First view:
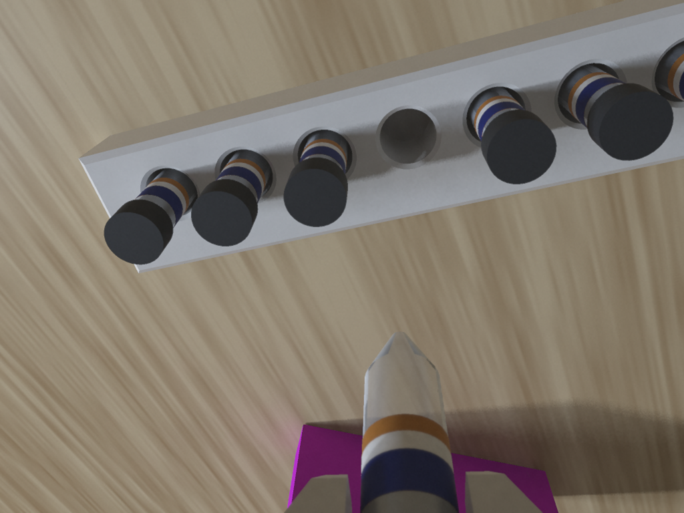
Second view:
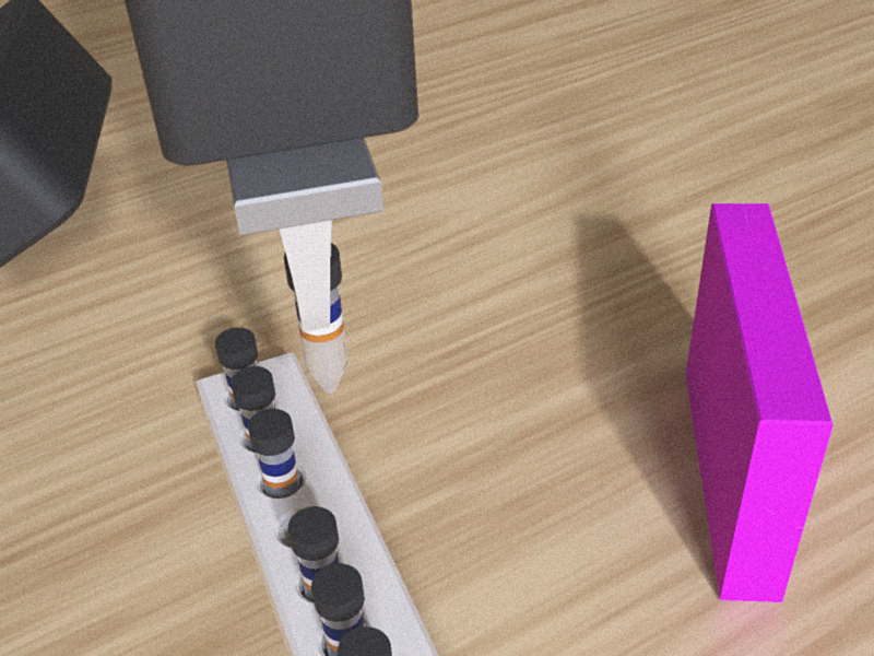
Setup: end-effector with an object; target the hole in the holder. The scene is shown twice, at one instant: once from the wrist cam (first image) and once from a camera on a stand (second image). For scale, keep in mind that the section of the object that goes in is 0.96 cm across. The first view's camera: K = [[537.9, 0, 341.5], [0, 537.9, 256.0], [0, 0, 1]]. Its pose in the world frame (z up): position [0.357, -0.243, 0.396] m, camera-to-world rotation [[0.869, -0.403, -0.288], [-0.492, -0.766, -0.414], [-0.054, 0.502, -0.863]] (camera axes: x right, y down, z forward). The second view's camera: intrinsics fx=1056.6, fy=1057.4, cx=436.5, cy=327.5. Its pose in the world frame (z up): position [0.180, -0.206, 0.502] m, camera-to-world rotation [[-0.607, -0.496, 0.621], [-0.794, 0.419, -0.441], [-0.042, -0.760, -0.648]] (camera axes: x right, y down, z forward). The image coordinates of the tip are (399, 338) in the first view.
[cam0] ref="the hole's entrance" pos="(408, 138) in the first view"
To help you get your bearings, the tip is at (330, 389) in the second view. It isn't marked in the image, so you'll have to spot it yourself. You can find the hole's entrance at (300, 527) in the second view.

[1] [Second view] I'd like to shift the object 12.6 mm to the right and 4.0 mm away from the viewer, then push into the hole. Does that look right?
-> No. That move goes the wrong way. Shift the object 12.6 mm to the left and 4.0 mm away from the viewer. Then slide it straight in.
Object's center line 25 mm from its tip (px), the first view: (408, 496)
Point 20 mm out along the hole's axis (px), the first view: (414, 173)
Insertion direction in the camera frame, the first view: [0.05, -0.50, 0.86]
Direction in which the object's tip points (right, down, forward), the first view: [0.06, -0.51, 0.86]
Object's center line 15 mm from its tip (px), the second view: (323, 340)
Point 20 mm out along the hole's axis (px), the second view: (290, 476)
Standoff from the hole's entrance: 50.3 mm
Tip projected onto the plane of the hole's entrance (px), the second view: (350, 530)
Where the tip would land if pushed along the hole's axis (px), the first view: (390, 194)
